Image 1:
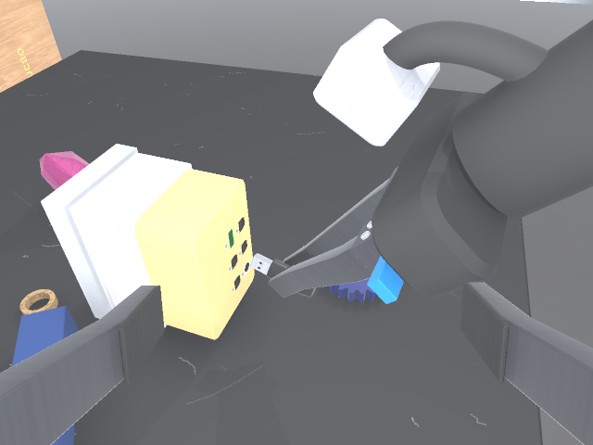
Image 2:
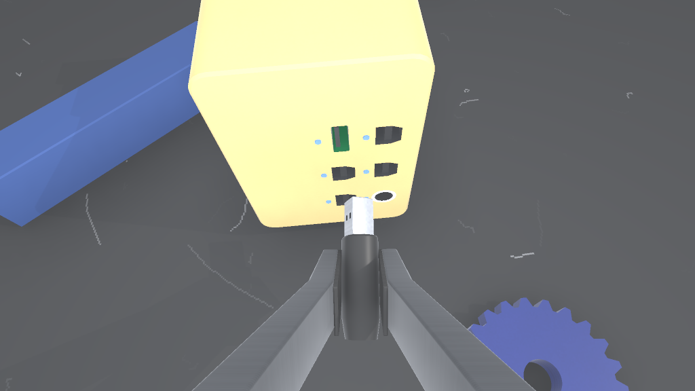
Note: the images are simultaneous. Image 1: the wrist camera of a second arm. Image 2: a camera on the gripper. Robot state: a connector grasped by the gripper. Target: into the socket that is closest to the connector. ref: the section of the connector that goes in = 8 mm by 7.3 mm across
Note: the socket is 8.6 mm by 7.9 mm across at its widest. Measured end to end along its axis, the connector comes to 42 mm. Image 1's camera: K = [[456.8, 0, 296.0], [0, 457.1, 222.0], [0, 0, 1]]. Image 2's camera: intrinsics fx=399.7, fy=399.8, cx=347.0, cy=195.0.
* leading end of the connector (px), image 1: [254, 259]
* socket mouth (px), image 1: [234, 261]
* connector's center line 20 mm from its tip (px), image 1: [282, 273]
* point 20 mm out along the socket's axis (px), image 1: [263, 269]
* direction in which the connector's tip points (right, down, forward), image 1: [-0.88, -0.43, 0.18]
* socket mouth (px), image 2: [343, 173]
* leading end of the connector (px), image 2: [359, 200]
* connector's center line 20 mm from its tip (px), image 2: [360, 263]
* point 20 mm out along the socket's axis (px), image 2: [348, 226]
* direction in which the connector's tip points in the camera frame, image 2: [-0.01, -0.96, 0.27]
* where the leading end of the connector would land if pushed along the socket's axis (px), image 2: [355, 169]
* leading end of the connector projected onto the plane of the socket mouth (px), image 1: [237, 254]

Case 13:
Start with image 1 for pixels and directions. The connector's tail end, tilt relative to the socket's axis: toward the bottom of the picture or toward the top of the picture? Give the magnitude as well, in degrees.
12° down

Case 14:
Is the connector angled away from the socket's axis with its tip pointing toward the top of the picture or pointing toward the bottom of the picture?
up

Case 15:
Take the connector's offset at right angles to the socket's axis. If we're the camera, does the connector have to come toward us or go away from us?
toward us

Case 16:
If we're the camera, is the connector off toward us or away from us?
away from us

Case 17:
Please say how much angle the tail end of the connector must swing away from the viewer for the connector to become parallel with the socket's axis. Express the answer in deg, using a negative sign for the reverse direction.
-7

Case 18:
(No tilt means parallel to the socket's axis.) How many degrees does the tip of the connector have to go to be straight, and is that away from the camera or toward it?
7°, away from the camera

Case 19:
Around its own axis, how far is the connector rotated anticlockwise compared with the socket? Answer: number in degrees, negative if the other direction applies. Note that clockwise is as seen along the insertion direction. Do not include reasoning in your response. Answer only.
-20
